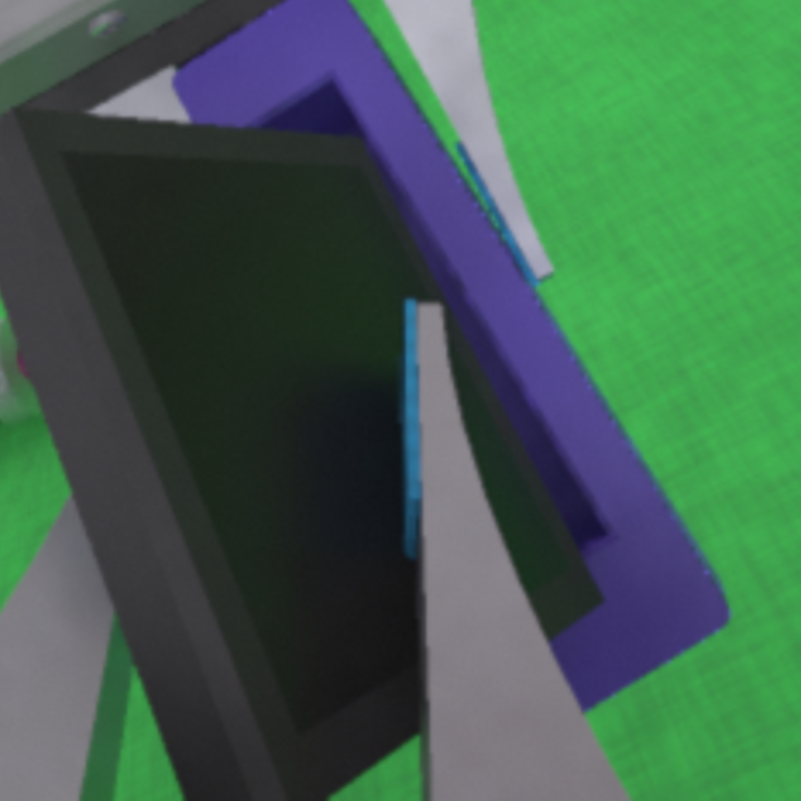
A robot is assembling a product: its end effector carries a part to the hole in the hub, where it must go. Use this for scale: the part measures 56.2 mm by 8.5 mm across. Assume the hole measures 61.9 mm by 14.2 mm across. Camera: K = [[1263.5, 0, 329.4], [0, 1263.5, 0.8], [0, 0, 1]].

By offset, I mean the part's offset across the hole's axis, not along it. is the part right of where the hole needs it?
yes
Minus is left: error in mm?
5.5 mm
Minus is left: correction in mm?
-5.5 mm
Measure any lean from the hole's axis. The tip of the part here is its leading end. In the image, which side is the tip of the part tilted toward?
Right
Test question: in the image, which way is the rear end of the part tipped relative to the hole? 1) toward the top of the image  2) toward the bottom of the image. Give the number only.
2
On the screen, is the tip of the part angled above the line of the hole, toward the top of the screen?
Yes
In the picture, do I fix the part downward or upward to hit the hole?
Fix it upward in the picture.
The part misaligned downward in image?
Yes
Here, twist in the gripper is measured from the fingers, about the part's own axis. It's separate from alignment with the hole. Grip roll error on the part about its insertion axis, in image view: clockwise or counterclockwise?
counterclockwise
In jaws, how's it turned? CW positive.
-33°
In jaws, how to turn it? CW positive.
+33°
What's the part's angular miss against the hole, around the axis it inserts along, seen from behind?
3 degrees clockwise
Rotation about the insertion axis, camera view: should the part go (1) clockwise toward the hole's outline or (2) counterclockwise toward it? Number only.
2
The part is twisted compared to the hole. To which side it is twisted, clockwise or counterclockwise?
Clockwise
